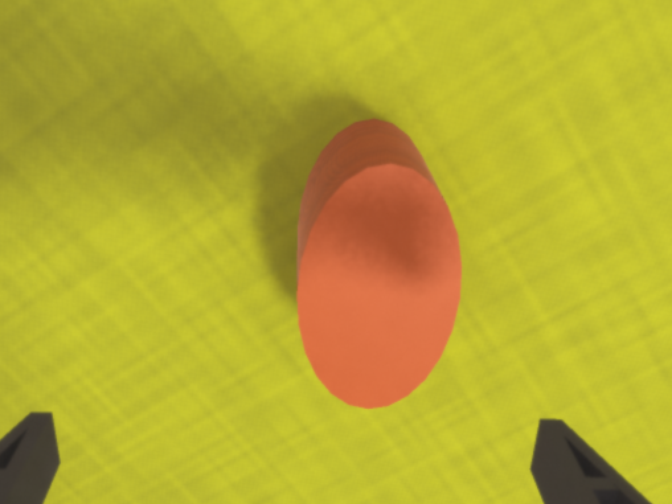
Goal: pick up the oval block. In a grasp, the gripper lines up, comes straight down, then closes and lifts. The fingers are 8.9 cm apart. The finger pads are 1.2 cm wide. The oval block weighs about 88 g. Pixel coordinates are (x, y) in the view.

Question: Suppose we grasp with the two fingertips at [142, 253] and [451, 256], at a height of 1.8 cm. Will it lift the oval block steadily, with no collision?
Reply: Yes.
